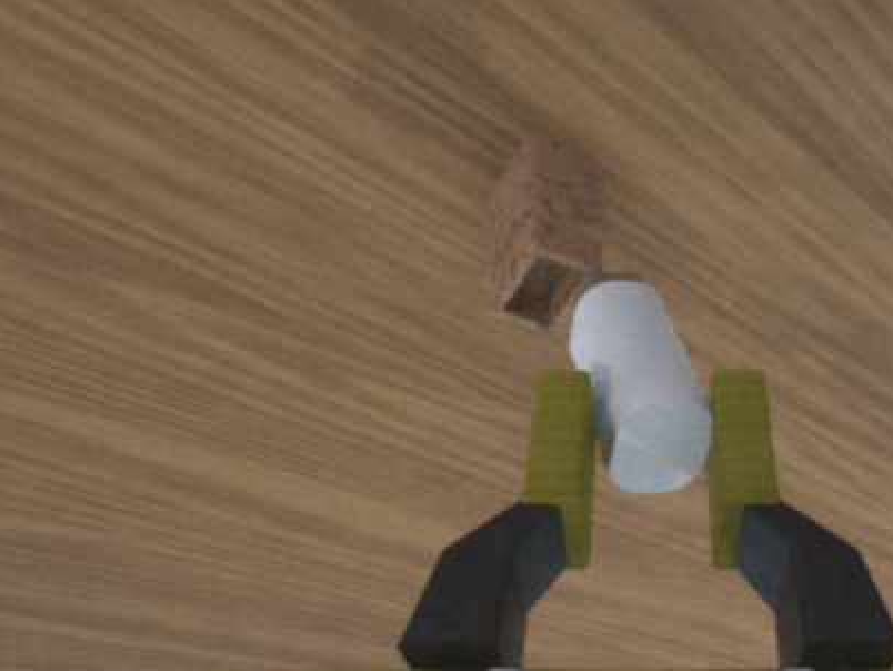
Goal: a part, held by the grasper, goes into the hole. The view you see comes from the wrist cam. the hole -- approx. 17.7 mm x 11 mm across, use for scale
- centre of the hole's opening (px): (544, 294)
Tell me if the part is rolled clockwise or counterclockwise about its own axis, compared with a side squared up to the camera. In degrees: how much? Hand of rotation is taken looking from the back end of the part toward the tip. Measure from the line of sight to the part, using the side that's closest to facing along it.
clockwise, 26.8°
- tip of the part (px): (608, 307)
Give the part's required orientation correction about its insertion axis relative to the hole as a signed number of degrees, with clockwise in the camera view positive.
18.5°
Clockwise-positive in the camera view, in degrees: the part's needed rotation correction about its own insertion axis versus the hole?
18.5°
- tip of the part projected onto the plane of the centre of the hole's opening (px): (607, 295)
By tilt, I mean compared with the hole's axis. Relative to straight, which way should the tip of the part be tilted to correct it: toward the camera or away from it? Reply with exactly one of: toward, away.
toward
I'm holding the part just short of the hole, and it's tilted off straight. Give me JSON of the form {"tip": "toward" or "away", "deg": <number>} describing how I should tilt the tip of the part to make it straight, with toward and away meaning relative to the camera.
{"tip": "toward", "deg": 14.8}
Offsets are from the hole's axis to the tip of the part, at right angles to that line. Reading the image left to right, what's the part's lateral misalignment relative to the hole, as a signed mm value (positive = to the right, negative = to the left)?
+13.0 mm
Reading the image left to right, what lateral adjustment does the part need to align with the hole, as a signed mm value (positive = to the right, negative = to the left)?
-13.0 mm
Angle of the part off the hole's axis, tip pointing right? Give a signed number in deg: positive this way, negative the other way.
-8.3
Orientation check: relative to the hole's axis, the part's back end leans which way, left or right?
right
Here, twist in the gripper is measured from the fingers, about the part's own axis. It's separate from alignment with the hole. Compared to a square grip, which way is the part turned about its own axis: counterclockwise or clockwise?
clockwise
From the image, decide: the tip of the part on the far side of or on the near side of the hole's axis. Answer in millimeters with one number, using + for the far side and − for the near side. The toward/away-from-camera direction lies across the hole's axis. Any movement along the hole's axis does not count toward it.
1.1
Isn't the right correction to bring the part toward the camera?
Yes
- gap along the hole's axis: 3.3 mm
